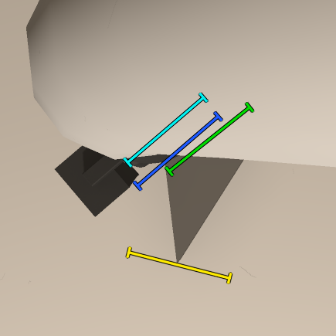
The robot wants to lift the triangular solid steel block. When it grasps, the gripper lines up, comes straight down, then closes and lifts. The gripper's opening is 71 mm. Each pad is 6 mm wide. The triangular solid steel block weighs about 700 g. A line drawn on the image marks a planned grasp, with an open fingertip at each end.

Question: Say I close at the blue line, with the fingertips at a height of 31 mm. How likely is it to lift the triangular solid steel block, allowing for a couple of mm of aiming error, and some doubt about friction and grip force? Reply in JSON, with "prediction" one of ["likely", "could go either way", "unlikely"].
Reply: {"prediction": "unlikely"}
